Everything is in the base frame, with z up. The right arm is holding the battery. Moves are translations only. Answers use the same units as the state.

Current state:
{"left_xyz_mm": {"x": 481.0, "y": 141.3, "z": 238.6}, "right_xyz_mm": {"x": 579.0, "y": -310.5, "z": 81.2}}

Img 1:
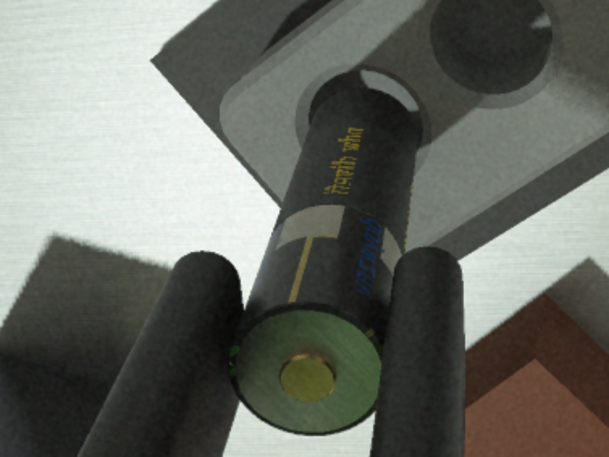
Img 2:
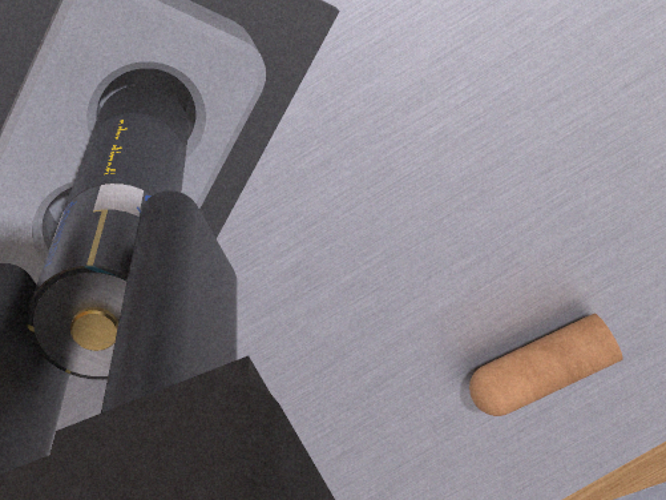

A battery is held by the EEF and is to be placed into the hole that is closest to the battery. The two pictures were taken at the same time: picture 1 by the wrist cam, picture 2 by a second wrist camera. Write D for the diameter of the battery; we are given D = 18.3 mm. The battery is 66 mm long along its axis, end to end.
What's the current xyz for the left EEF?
{"x": 481.0, "y": 141.3, "z": 238.6}

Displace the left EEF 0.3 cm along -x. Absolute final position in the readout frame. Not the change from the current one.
{"x": 478.0, "y": 141.3, "z": 238.6}
